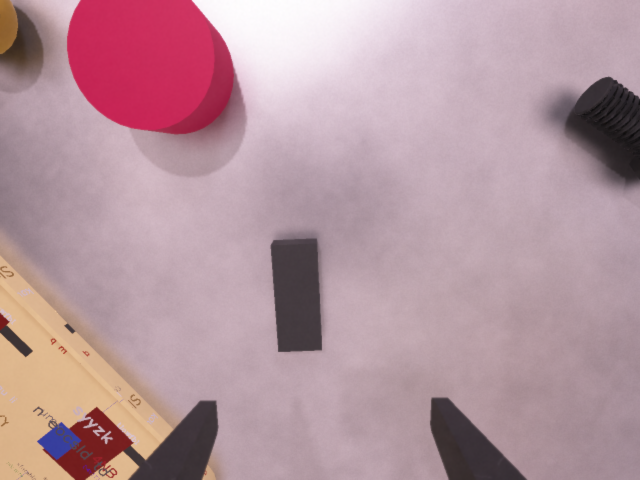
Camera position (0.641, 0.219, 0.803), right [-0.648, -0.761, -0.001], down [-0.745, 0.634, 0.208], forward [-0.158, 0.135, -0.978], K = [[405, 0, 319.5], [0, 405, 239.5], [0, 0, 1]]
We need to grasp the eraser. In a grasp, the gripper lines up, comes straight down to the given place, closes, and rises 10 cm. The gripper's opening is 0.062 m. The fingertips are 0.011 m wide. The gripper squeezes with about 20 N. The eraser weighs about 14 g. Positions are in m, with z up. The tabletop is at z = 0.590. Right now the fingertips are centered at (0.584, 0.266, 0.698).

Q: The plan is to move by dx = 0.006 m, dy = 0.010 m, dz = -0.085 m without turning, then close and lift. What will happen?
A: The fingers miss it, and close on air.
